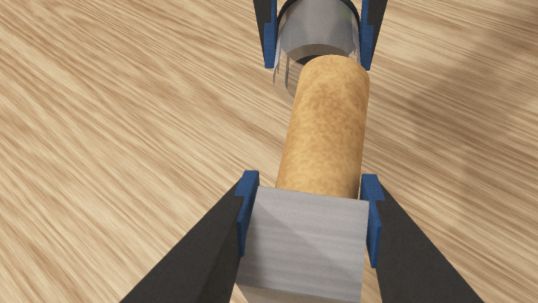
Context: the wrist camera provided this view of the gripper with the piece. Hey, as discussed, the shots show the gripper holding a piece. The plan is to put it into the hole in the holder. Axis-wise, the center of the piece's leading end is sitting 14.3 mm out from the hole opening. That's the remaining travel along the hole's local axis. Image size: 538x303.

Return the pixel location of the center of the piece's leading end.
(334, 82)
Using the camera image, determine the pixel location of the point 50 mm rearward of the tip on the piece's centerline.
(318, 179)
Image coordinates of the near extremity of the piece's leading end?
(334, 54)
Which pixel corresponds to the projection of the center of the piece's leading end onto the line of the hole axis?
(316, 102)
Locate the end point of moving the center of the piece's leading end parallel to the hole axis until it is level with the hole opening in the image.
(334, 61)
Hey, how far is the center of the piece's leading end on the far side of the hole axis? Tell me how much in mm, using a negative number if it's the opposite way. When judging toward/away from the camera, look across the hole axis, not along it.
-12.0
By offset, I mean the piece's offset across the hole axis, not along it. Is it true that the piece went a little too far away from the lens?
No
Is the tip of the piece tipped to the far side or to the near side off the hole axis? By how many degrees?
near side, 6°
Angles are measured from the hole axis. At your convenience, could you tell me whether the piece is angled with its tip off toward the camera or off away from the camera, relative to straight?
Toward
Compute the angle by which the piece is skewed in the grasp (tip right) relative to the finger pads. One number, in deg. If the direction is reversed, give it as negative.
7
